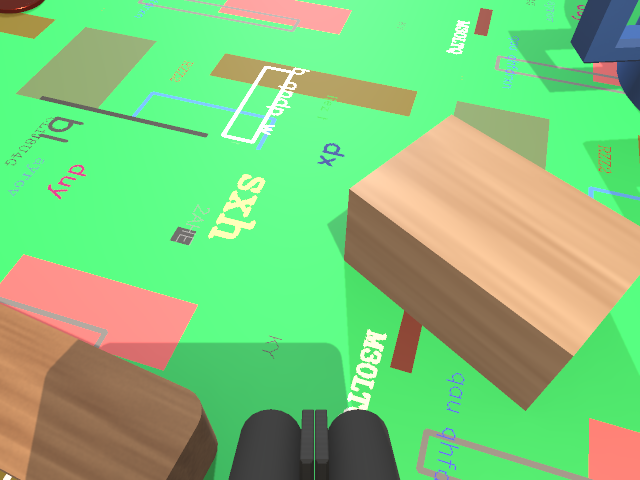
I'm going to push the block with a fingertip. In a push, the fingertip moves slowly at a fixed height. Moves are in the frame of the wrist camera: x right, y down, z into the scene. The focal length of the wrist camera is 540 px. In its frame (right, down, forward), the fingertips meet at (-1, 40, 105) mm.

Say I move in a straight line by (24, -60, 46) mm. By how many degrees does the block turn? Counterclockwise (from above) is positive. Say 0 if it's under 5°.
-42
